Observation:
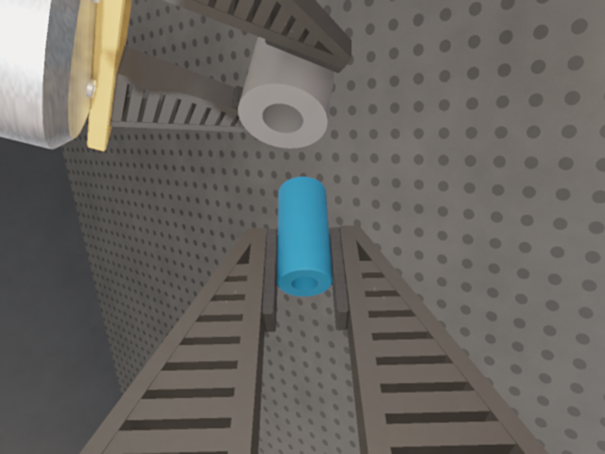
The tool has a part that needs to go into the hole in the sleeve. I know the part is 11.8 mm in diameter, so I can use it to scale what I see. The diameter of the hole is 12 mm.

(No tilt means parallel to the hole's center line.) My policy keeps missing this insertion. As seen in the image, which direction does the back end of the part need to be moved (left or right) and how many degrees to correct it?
Left, 7 degrees

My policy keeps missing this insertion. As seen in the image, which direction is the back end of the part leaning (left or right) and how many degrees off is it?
Right, 7 degrees

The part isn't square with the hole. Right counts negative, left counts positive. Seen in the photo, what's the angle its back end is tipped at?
-7°

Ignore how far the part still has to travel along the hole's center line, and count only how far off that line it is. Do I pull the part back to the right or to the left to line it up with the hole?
left

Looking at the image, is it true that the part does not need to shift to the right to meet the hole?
Yes

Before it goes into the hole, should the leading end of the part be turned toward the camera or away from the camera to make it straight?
toward

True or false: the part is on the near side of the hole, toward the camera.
True

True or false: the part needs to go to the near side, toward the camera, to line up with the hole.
False
